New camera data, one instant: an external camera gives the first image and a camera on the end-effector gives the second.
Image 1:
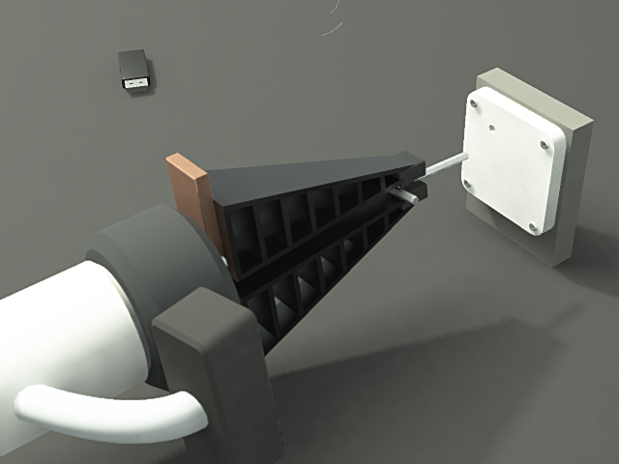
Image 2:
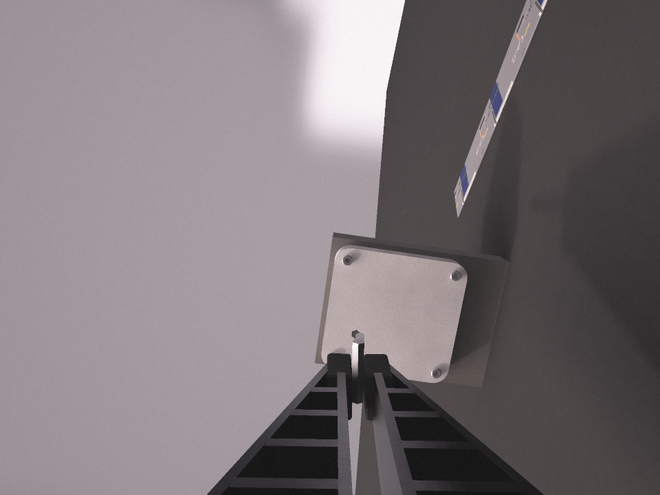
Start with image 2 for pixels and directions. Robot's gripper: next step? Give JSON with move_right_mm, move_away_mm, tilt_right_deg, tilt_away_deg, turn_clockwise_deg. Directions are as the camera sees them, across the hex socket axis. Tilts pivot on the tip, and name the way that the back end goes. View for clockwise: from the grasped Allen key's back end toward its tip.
{"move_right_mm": -1.6, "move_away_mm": 9.2, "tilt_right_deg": 3, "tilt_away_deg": 1, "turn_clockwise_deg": 7}
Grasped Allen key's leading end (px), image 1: (466, 155)
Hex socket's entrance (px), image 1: (492, 128)
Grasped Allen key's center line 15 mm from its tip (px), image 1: (442, 165)
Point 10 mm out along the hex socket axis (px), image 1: (476, 136)
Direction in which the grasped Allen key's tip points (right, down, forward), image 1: [0.80, -0.35, 0.49]
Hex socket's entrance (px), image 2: (356, 334)
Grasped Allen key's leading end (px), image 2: (360, 336)
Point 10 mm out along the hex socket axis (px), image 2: (356, 343)
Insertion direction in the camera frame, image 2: [0.04, -0.18, 0.98]
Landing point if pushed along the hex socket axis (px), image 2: (358, 314)
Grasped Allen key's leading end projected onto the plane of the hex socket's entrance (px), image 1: (506, 136)
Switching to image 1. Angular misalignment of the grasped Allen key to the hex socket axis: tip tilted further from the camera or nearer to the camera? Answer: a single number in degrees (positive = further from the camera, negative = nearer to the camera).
3
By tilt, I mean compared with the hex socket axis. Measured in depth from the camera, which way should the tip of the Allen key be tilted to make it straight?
Toward the camera
